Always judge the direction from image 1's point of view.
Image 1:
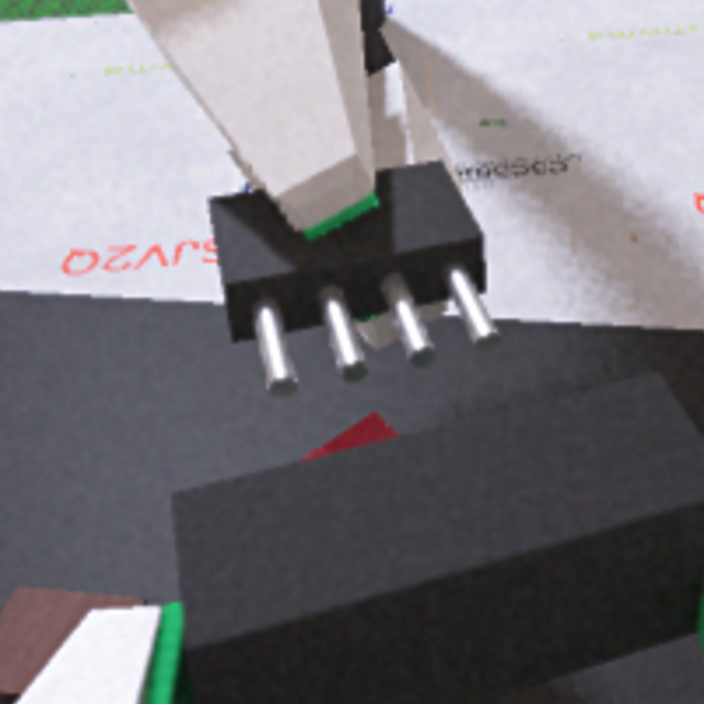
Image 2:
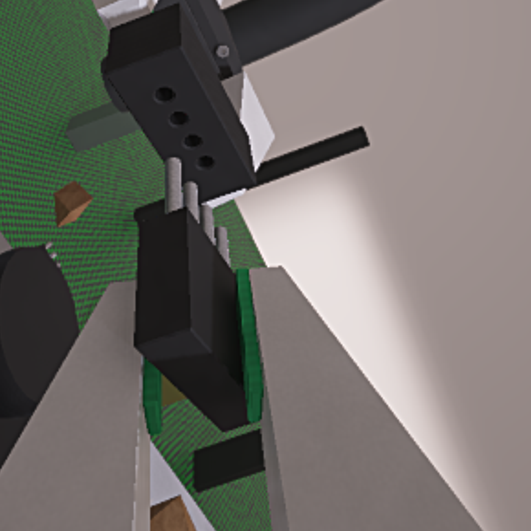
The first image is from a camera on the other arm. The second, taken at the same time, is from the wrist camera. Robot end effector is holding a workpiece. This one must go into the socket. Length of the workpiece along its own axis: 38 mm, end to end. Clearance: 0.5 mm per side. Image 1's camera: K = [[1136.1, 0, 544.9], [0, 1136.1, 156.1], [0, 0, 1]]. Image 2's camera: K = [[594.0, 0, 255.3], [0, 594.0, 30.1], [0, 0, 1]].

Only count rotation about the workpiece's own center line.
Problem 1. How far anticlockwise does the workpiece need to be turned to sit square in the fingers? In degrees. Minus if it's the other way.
22
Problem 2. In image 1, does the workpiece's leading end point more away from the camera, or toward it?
Toward
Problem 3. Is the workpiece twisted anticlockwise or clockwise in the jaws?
Clockwise
